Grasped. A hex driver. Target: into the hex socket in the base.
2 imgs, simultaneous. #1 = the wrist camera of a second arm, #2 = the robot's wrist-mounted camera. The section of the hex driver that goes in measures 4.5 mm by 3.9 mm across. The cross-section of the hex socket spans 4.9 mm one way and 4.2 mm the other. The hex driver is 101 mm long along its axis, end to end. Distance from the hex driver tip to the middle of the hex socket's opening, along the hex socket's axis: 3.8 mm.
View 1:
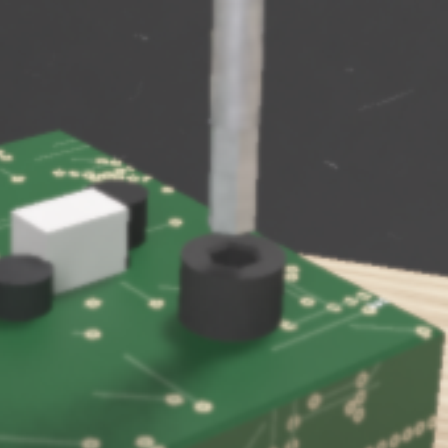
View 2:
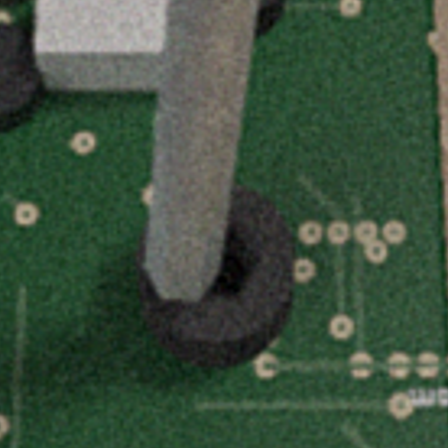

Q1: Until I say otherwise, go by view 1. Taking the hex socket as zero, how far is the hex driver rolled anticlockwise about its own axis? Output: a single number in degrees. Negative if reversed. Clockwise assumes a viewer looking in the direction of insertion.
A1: -2
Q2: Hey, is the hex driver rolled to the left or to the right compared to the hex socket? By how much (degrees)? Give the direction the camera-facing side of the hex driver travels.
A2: Left, 2 degrees
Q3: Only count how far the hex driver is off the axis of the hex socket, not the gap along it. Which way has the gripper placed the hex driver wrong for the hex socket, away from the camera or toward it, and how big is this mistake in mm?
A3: Toward the camera, 2.7 mm.
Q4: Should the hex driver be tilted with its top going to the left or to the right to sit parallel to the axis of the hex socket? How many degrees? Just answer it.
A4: Right, 1 degree
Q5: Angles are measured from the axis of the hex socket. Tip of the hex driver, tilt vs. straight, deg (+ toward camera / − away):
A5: 6°
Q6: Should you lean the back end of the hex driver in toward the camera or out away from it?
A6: toward
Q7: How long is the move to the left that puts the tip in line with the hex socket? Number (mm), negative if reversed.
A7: -0.4
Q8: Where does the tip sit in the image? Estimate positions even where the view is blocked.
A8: (231, 229)
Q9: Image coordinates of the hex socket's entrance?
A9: (233, 254)
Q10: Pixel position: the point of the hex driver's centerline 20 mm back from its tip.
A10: (238, 14)
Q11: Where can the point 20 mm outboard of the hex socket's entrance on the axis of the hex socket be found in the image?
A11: (245, 52)
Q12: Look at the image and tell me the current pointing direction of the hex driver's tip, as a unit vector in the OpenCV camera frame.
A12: [-0.04, 0.98, 0.18]
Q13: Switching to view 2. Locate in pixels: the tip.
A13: (181, 269)
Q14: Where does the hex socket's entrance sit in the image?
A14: (216, 259)
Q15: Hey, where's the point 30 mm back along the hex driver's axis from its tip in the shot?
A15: (208, 37)
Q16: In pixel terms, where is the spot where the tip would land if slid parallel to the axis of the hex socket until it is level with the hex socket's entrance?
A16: (182, 287)
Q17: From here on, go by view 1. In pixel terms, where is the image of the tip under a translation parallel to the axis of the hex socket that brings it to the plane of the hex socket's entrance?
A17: (229, 267)
